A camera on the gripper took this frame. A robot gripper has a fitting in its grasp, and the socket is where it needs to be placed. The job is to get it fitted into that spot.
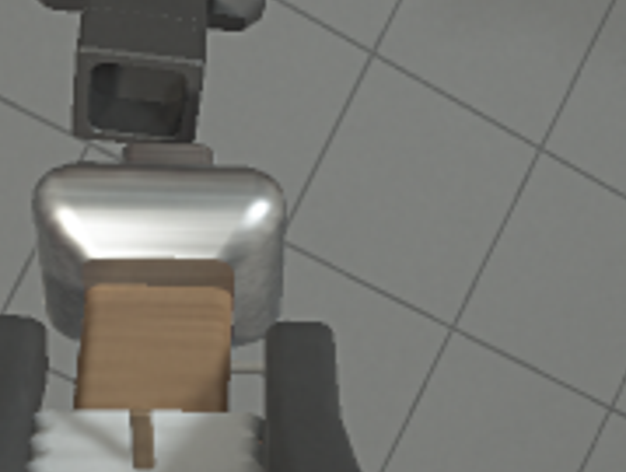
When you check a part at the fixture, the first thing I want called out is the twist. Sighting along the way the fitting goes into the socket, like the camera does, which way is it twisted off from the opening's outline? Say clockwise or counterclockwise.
counterclockwise
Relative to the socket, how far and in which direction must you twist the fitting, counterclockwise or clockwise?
Twist it 6° clockwise.
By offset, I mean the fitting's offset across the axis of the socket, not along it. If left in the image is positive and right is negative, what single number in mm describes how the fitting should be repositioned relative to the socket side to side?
+4 mm
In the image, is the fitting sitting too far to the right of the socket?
Yes
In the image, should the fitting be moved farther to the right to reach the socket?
No
